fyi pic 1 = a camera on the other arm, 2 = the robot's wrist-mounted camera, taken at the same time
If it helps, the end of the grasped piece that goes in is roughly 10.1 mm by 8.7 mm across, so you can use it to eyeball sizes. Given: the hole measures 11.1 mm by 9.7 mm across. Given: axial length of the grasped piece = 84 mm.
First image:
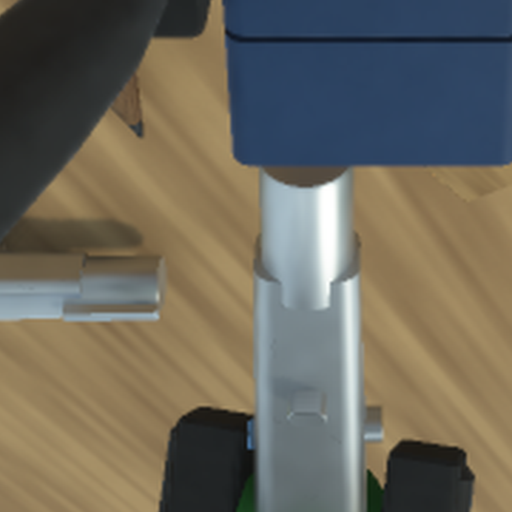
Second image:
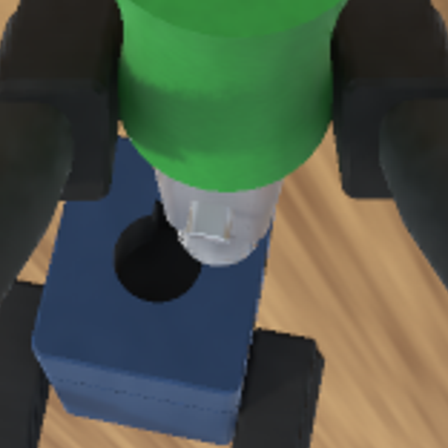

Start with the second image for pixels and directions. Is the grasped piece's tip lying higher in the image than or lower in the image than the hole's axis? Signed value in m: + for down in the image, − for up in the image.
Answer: -0.001
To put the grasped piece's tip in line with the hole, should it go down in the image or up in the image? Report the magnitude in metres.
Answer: 0.001 m down
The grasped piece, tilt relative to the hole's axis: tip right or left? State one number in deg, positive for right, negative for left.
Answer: 0
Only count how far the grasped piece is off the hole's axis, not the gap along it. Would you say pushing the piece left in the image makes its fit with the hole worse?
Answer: No
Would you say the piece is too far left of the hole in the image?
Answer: No
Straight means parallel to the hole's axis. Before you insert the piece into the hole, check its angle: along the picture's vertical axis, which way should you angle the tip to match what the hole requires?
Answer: Down
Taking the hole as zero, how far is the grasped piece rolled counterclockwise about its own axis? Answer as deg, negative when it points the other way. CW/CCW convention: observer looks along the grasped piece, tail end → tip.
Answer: 0
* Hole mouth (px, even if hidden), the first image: (375, 63)
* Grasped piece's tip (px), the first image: (305, 156)
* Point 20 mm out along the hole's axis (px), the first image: (375, 229)
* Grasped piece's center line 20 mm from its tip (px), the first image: (308, 315)
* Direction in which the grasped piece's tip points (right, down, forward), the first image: [0.01, -0.87, -0.50]
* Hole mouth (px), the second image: (157, 257)
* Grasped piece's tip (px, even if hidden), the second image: (219, 223)
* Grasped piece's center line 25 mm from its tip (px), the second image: (221, 165)
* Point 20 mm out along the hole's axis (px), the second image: (152, 209)
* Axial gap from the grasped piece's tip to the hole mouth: 0.012 m
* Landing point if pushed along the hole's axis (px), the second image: (218, 252)
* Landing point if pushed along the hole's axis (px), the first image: (302, 49)
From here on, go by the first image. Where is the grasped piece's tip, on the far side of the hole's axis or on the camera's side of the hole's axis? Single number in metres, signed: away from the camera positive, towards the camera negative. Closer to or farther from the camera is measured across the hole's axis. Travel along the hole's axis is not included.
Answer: 0.002
